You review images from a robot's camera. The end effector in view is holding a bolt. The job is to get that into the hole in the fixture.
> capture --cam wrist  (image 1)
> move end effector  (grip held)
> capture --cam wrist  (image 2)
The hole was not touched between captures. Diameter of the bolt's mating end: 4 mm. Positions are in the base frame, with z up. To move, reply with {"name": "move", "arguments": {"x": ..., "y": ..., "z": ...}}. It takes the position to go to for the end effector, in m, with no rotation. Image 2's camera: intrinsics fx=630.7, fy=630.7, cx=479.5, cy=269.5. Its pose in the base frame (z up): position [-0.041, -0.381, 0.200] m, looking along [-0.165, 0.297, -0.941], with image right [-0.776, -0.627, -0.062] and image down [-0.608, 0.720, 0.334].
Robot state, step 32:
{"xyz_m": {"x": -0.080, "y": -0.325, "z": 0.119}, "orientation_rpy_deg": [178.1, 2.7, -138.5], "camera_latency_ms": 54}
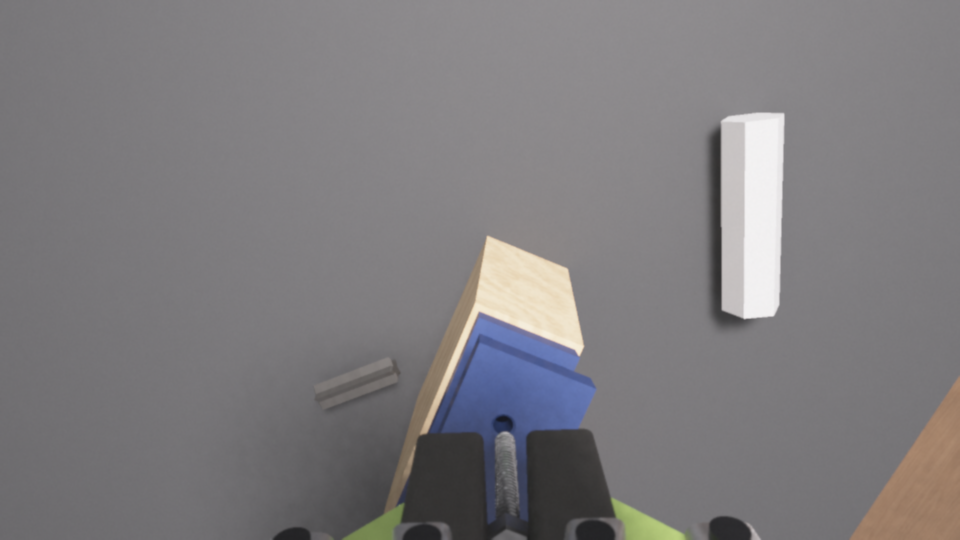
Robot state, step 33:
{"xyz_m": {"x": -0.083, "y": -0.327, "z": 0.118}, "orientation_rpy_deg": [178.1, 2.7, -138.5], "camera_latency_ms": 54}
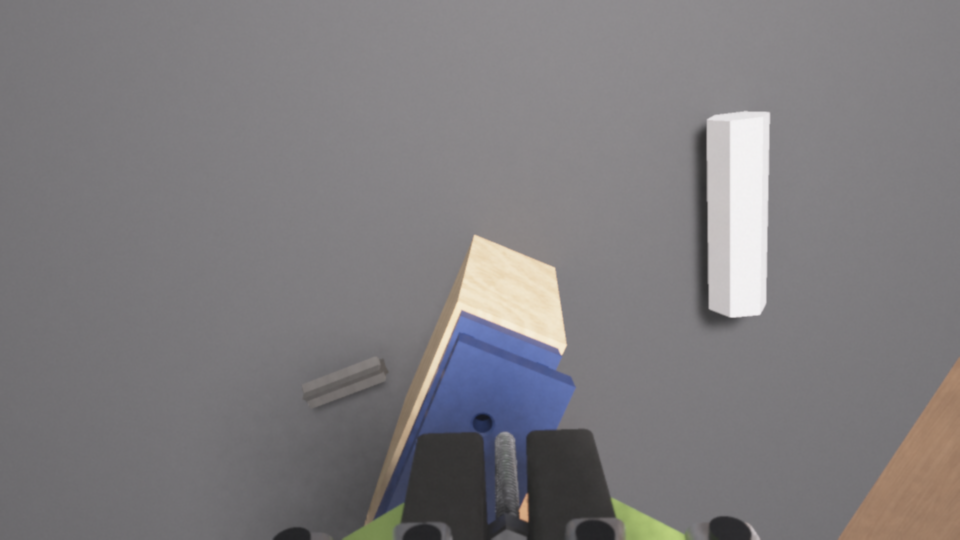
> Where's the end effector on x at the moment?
-0.083
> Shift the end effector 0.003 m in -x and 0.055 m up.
{"name": "move", "arguments": {"x": -0.086, "y": -0.327, "z": 0.173}}
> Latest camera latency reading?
54 ms
